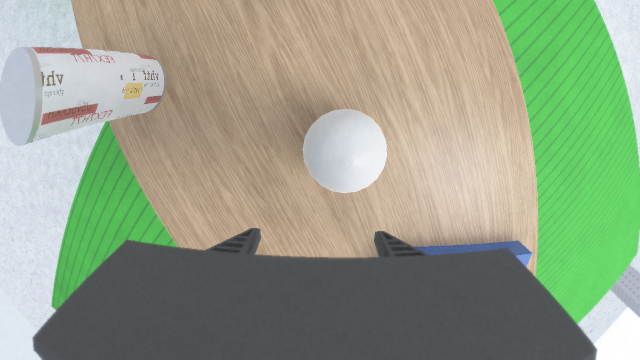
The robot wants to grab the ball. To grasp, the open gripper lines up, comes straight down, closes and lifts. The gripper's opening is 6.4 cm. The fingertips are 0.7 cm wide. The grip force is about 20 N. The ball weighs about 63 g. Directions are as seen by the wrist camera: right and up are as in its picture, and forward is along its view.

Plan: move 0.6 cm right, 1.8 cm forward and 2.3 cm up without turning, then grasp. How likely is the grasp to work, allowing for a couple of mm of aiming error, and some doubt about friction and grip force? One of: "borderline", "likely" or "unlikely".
unlikely
